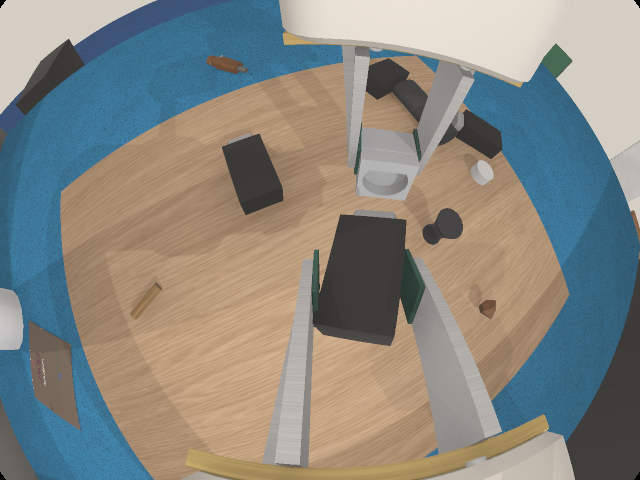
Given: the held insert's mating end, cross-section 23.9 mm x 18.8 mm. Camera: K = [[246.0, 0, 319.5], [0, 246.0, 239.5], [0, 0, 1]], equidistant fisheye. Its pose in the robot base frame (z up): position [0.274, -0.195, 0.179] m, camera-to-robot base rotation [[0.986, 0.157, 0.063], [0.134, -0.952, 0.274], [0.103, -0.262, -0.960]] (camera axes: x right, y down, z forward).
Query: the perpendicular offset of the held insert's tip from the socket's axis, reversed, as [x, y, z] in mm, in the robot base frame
[6.3, 0.1, 0.5]
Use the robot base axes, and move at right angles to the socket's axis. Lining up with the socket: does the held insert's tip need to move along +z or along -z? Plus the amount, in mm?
0 mm
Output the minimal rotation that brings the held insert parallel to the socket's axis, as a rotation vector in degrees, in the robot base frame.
[4, 1, 8]
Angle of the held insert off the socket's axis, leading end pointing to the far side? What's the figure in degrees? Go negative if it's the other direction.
6
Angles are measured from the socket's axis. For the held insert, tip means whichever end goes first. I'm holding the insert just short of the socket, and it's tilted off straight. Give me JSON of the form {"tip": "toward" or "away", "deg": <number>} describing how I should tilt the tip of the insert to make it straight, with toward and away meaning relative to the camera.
{"tip": "toward", "deg": 6}
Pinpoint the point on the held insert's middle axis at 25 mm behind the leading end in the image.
[368, 259]
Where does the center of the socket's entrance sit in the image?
[385, 181]
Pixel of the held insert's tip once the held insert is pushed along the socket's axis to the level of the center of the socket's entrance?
[375, 180]
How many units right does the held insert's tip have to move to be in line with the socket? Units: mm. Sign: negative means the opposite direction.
6
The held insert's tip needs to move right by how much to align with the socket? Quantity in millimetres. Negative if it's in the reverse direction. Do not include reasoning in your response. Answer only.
6
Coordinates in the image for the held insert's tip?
[375, 218]
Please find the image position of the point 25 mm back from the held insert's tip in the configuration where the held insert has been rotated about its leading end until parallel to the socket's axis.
[374, 262]
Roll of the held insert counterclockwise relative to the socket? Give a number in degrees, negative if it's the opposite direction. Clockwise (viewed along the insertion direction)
12
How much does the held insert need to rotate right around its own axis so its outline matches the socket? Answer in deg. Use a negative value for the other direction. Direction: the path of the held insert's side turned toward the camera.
12
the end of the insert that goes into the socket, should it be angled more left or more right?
left
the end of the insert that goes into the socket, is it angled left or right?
right
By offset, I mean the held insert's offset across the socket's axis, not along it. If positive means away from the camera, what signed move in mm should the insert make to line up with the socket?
+2 mm
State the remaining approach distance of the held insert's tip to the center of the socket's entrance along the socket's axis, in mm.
27 mm
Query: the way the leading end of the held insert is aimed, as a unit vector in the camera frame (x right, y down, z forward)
[0.24, -0.83, 0.50]
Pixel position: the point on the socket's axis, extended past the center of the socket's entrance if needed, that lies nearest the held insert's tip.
[386, 220]
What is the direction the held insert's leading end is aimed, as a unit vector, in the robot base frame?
[0.14, 0.96, -0.24]
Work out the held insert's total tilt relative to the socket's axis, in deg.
9
